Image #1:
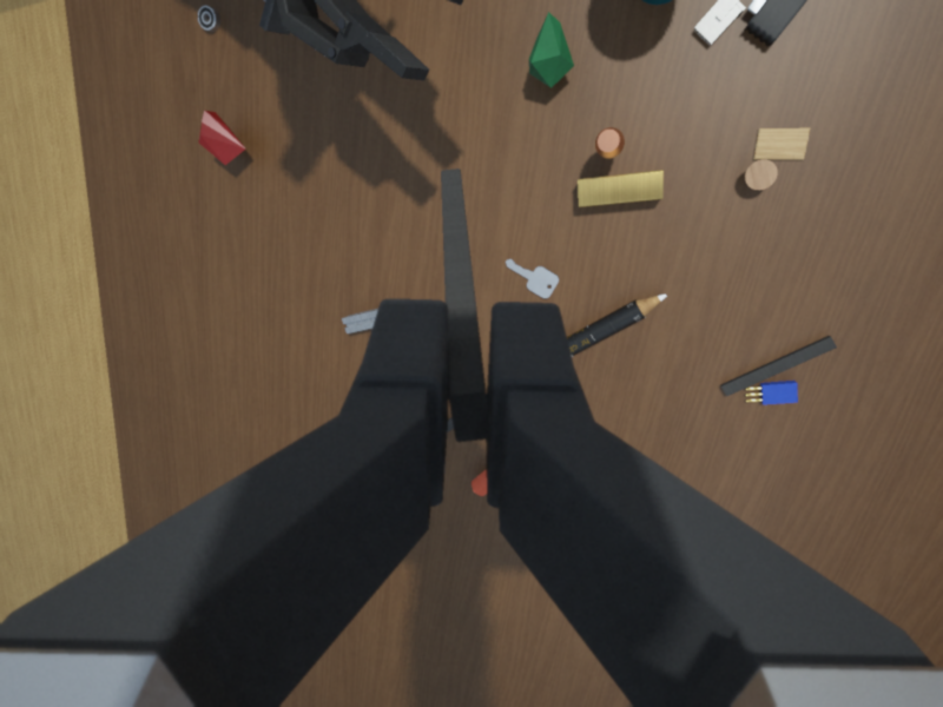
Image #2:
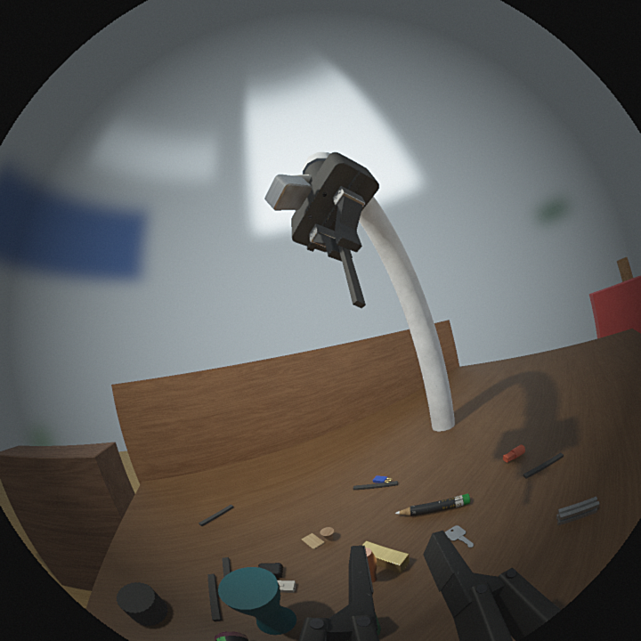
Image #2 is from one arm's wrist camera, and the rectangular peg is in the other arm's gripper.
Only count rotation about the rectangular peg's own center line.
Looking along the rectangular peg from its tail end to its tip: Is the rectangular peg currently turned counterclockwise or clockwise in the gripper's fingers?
counterclockwise
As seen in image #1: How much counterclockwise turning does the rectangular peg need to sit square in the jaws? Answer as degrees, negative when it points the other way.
-6
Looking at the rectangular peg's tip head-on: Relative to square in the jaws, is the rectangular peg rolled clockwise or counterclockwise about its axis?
clockwise
